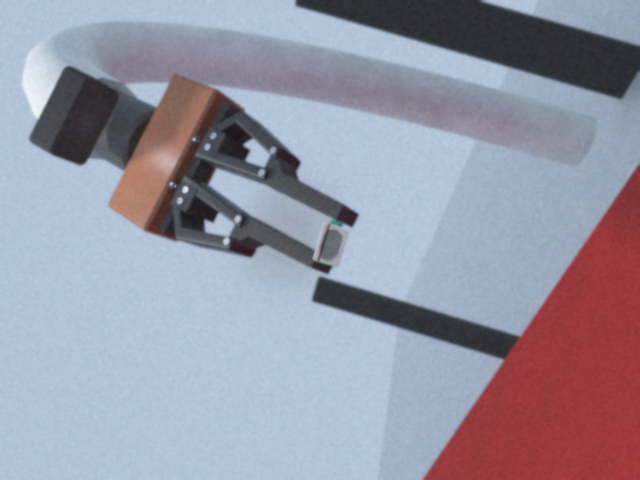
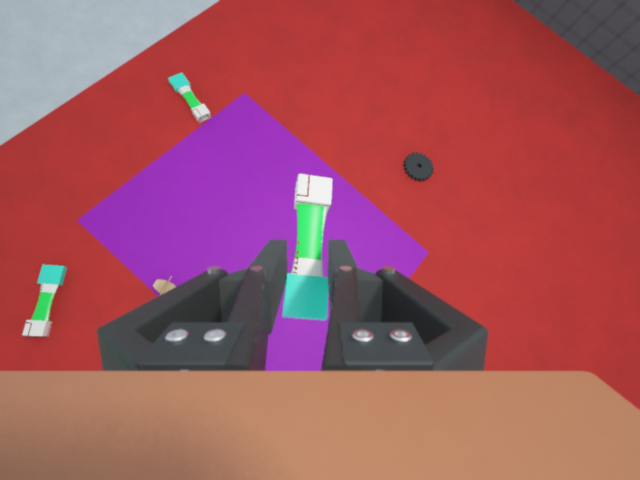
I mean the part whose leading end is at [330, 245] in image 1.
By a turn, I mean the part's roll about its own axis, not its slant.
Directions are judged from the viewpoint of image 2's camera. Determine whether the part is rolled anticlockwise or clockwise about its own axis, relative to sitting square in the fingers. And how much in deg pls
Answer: 11 deg clockwise
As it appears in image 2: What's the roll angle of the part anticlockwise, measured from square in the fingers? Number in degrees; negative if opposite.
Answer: -11
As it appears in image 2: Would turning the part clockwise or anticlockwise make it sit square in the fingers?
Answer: anticlockwise
